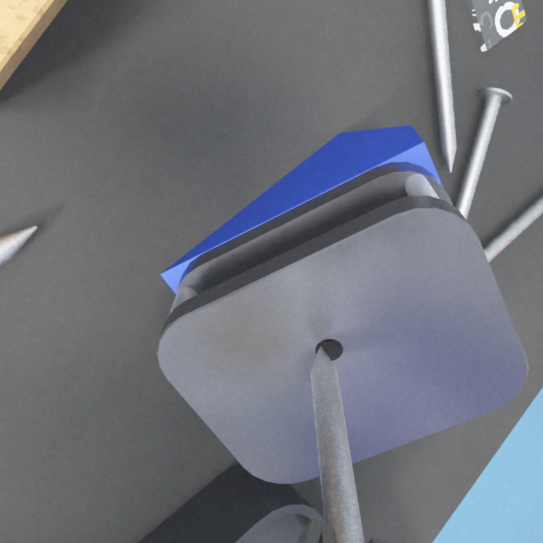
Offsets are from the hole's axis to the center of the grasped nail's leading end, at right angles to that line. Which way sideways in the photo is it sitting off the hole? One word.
left

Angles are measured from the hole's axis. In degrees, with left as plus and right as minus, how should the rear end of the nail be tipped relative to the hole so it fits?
+2°

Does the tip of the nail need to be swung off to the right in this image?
Yes.

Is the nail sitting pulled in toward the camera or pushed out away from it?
Pulled in toward the camera, 1 mm.

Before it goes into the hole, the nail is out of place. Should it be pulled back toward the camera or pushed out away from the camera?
Pushed out
